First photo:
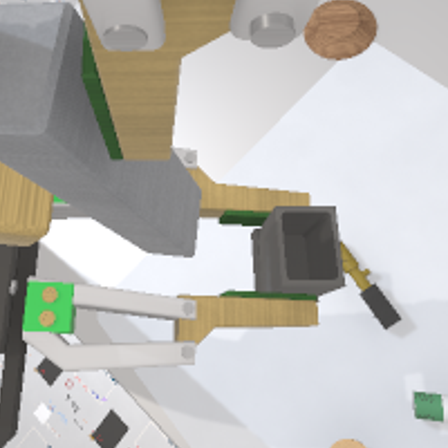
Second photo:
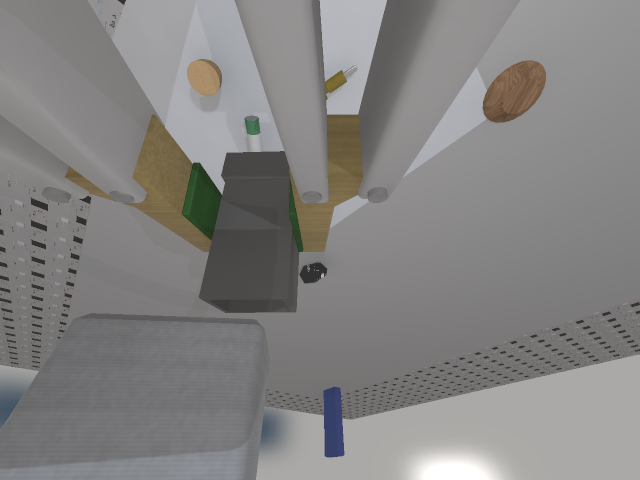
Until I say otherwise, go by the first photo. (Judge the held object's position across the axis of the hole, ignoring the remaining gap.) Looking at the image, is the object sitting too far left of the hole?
Yes
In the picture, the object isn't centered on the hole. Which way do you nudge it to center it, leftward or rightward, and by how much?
Rightward, 48 mm
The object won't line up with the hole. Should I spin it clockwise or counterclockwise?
Spin it 8° counterclockwise.
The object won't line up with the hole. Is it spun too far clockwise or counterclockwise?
It's spun 8° too far clockwise.
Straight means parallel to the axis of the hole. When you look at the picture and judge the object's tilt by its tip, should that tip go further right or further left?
The tip should go further left.
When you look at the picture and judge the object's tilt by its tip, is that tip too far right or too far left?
The tip is too far right.
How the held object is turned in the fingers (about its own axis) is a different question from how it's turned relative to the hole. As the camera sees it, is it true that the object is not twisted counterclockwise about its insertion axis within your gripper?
Yes
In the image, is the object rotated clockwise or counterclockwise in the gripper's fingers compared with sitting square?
clockwise
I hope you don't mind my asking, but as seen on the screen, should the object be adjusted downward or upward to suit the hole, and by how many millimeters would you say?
Downward, 6 mm
